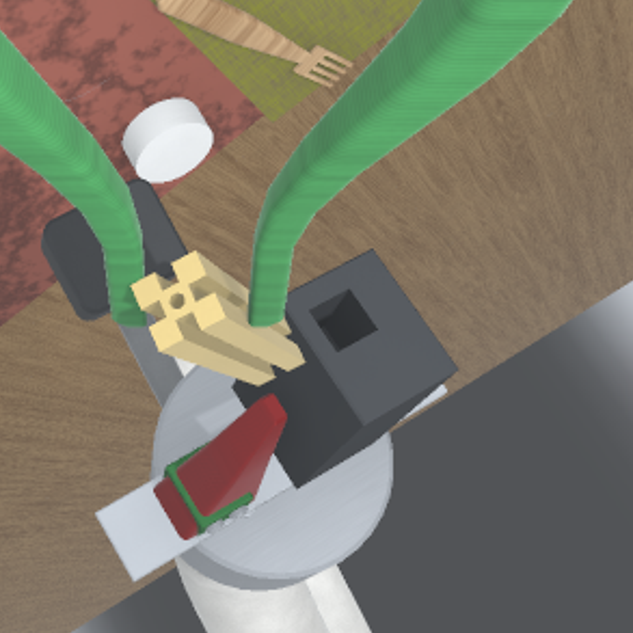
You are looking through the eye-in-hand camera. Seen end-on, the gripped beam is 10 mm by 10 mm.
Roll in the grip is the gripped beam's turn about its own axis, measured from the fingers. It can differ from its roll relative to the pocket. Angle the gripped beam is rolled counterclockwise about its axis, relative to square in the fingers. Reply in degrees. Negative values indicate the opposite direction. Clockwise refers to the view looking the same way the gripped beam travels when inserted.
24.5
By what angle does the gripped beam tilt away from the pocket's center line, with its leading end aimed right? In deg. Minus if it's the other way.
24.5
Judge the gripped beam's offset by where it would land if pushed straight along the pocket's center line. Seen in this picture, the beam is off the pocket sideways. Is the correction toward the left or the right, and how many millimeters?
Toward the right, 16 mm
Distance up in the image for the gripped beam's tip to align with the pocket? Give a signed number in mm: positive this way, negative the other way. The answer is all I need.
10
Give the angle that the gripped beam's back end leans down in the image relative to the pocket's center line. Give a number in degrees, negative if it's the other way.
13.7
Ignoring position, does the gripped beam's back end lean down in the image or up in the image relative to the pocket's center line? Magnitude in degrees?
13.7° down
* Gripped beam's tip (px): (270, 350)
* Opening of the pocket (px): (343, 320)
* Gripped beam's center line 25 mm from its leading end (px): (237, 333)
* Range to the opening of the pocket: 18.7 cm
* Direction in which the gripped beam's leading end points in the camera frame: [0.30, 0.11, 0.95]
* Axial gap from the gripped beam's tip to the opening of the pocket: 6 mm
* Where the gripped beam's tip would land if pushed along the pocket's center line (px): (264, 361)
